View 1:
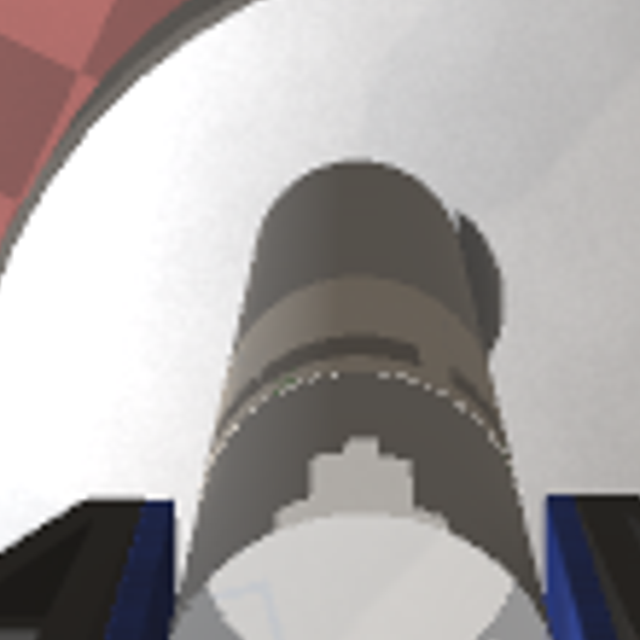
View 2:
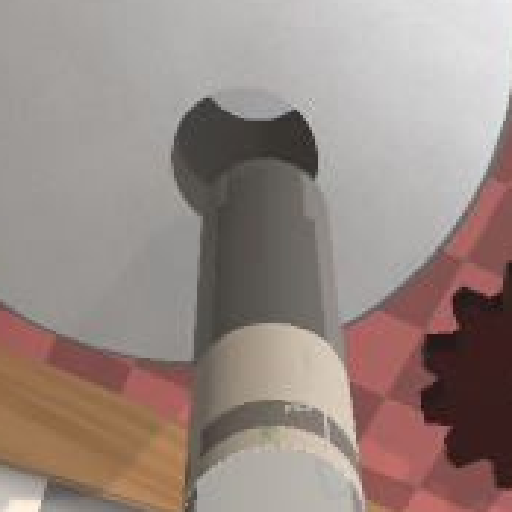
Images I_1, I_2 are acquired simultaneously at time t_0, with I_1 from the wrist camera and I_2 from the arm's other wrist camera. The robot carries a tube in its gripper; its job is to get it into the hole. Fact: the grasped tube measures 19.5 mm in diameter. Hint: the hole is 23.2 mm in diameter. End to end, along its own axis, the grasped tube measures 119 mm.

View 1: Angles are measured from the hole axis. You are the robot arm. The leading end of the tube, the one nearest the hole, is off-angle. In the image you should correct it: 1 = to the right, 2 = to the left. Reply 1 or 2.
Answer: 2

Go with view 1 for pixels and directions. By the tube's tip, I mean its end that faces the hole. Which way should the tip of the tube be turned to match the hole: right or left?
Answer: Left

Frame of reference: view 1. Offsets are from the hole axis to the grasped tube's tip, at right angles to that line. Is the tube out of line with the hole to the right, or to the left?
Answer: left

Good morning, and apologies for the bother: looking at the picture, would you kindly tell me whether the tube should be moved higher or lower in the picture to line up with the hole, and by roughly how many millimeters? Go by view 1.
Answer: Lower, by 6 mm

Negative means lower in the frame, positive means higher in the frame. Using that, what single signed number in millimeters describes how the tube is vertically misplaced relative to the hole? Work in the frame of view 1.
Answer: +6 mm

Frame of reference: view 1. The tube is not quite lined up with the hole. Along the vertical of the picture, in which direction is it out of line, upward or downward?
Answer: Upward
